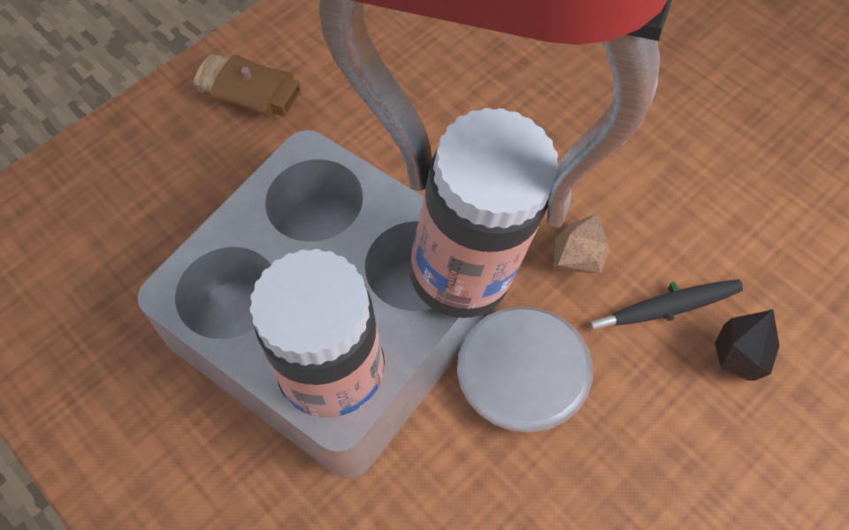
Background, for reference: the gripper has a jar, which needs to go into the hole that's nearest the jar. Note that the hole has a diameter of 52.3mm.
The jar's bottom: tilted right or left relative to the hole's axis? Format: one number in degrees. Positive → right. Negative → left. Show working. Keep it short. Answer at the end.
Bottom at (459, 271)
50 mm back along its center line: (475, 225)
If it were straight, that would be at (459, 218)
The difference has a component of 15.8 px right
At about 2.24 px/mm, that's 15.8 / 2.24 = 7.1 mm
Its upper end leans asin(7.1 / 50) = 8° that way, so its bottom points left
So: -8
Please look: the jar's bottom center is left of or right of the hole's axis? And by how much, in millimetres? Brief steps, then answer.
Bottom at (459, 271), hole at (416, 264)
Gap along the axis ≈ 6.6 mm
Pushed straight in, it lands at (459, 278)
Its miss has a component of 43.1 px right
Scale that way ≈ 1.98 px/mm
Offset = 43.1 / 1.98 = 21.8 mm
So: 21.8 mm right
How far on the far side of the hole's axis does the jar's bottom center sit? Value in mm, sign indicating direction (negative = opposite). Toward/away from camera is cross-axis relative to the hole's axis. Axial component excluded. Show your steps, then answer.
Bottom at (459, 271), hole at (416, 264)
Gap along the axis ≈ 6.6 mm
Pushed straight in, it lands at (459, 278)
Its miss has a component of 15.3 px toward the camera
Scale that way ≈ 1.74 px/mm
Offset = 15.3 / 1.74 = 8.8 mm
So: -8.8
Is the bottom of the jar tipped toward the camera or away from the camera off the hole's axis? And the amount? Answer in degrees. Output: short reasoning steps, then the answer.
Bottom at (459, 271)
50 mm back along its center line: (475, 225)
If it were straight, that would be at (459, 218)
The difference has a component of 6.6 px toward the camera
At about 1.91 px/mm, that's 6.6 / 1.91 = 3.5 mm
Its upper end leans asin(3.5 / 50) = 4° that way, so its bottom points away from the camera
So: 4 degrees away
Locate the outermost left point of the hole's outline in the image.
(364, 267)
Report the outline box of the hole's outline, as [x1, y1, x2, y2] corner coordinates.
[364, 221, 467, 311]
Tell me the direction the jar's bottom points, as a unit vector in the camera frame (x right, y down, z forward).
[-0.11, 0.42, 0.90]
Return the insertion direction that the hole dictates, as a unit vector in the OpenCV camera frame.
[0.04, 0.48, 0.87]
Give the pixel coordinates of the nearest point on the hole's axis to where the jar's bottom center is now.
(415, 258)
